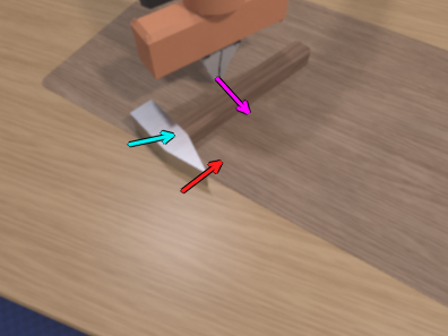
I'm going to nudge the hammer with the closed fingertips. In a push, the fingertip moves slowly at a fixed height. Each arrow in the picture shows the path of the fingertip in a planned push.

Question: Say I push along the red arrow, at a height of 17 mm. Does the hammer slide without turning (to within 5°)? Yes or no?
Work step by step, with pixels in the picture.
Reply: The push goes from (182, 190) to (219, 162).
In the picture, it goes mostly right.
The center of mass is at (176, 133).
The push's line passes below the center of mass.
Pushing right, below the center of mass, turns it counterclockwise.
Answer: No
